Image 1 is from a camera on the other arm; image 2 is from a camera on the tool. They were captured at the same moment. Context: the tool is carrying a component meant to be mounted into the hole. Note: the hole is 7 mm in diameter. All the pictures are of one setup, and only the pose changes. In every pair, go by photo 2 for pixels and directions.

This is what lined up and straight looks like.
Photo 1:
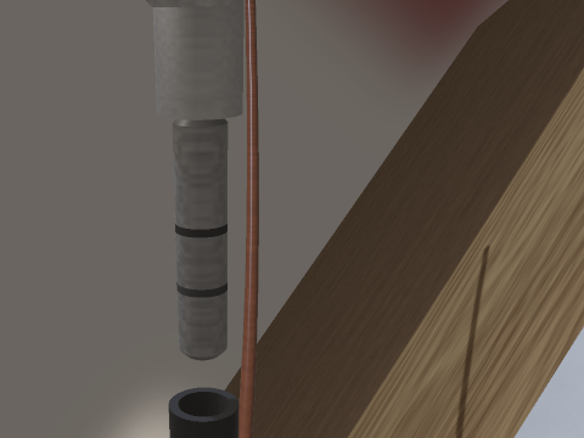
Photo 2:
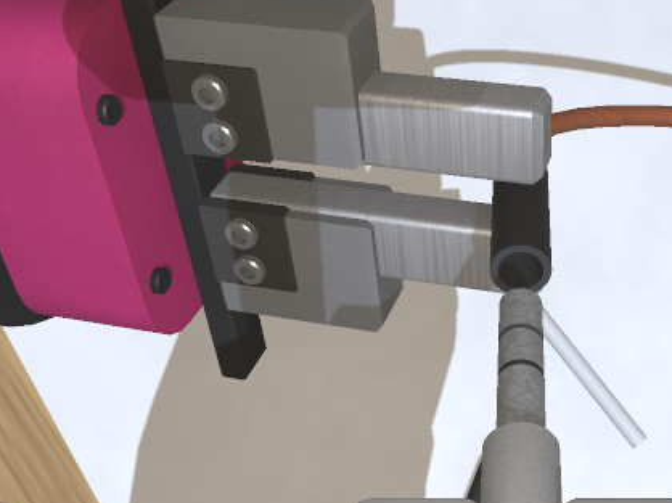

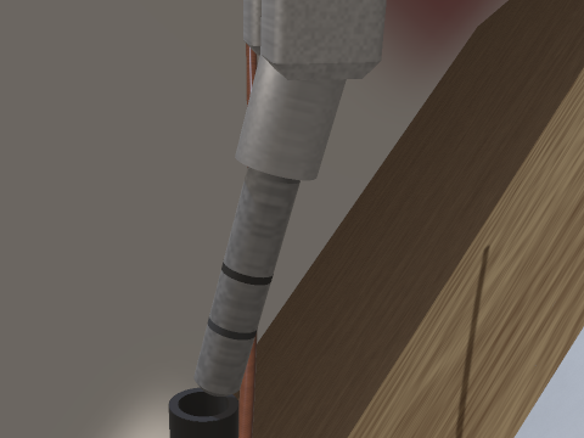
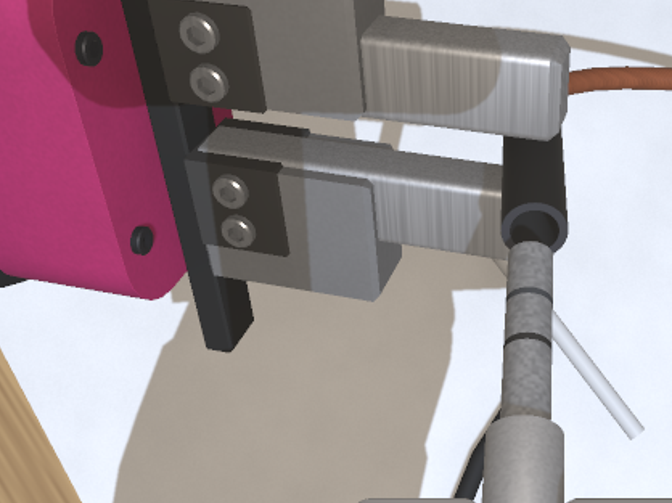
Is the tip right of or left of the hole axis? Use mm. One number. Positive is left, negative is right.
+1
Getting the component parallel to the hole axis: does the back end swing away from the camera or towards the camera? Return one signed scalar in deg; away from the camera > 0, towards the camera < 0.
-13.6
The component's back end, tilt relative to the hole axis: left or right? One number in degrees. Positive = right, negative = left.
-2.1
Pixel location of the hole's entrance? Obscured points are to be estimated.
(534, 231)

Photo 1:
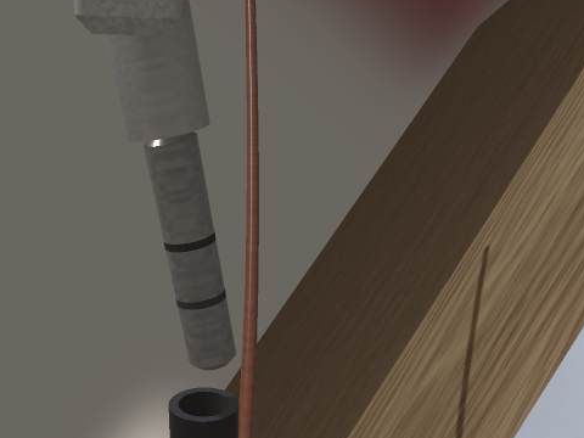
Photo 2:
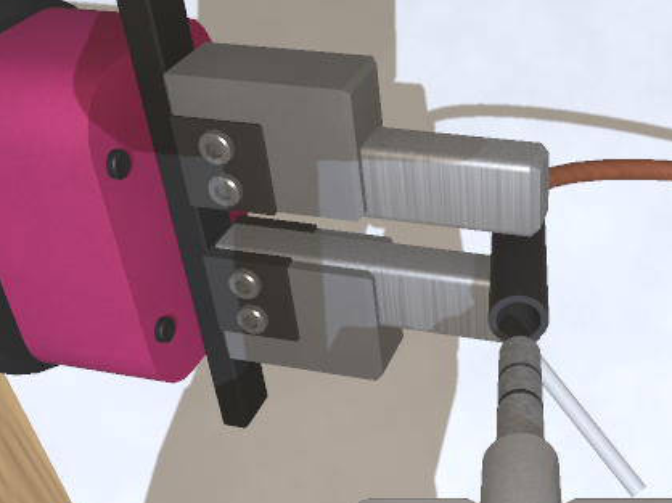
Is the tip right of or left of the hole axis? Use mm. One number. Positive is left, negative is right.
0
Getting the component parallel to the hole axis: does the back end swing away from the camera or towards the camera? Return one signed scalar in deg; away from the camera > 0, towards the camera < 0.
+9.6
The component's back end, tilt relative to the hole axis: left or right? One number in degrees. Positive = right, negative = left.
+0.2
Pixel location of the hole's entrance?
(518, 320)

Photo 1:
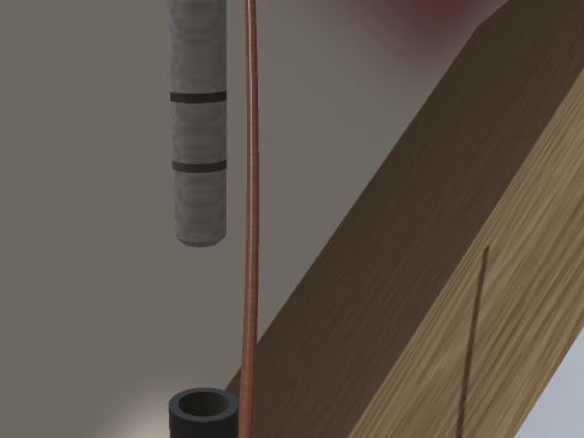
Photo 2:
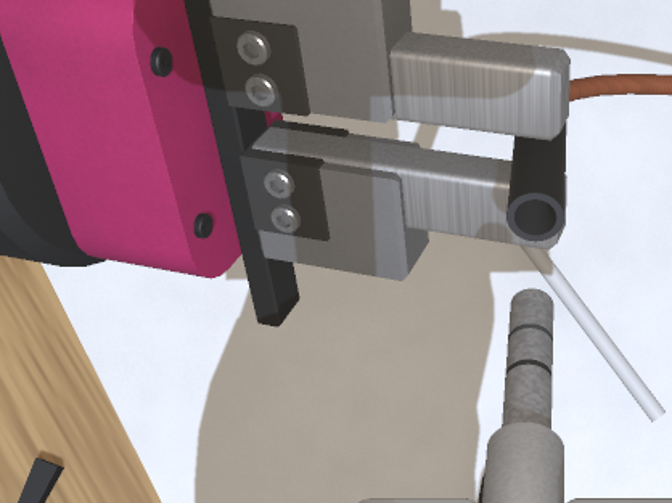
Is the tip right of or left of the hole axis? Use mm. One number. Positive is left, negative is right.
0
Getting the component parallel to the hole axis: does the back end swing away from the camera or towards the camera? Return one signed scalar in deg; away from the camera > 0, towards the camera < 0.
+0.1
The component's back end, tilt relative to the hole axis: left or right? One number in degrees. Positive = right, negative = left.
+0.5
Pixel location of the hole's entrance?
(535, 217)

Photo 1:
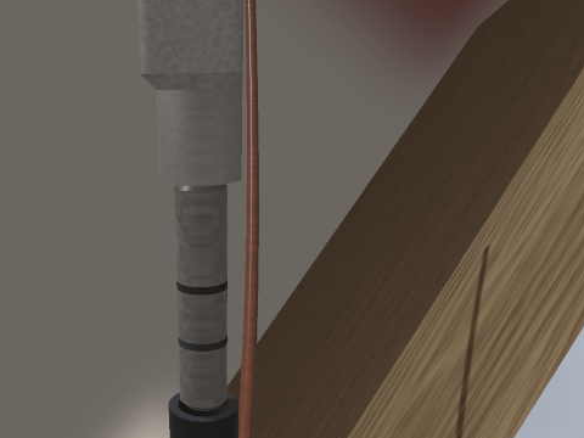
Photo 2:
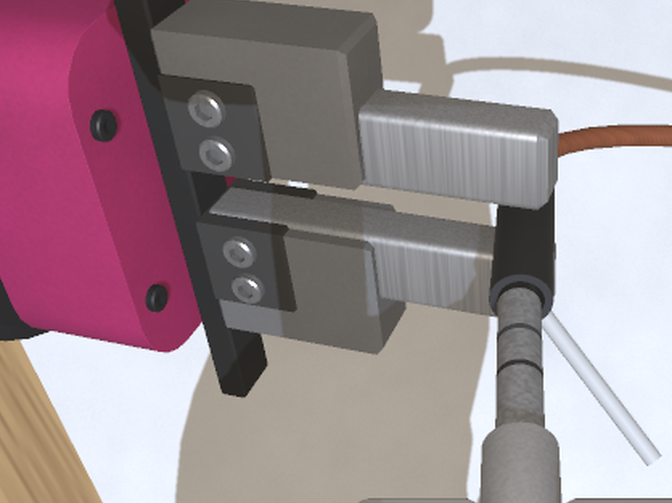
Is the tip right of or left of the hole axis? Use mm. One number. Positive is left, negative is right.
0
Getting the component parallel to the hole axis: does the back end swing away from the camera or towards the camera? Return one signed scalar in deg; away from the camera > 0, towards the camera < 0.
+0.1
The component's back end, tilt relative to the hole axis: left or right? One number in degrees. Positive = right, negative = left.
+2.2
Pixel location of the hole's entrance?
(521, 300)

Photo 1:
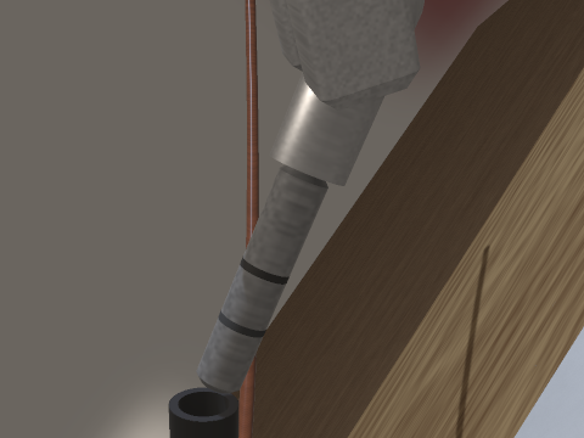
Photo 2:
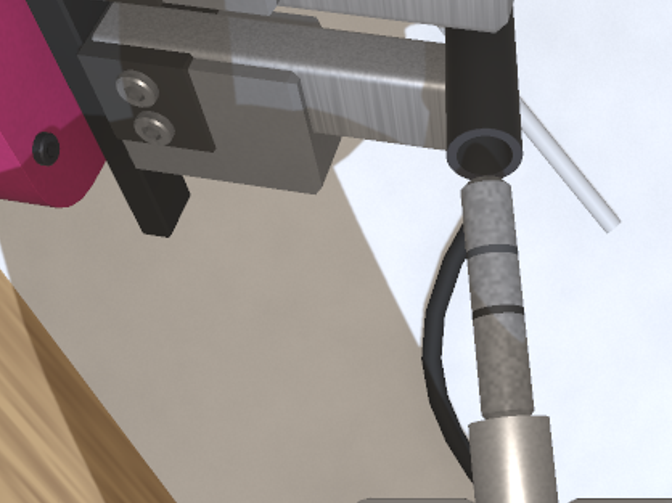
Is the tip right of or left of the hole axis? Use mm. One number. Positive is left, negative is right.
0
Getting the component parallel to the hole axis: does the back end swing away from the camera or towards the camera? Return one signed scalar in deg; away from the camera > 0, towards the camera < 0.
-21.5
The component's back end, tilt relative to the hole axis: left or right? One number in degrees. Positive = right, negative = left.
+3.3
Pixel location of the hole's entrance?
(484, 155)
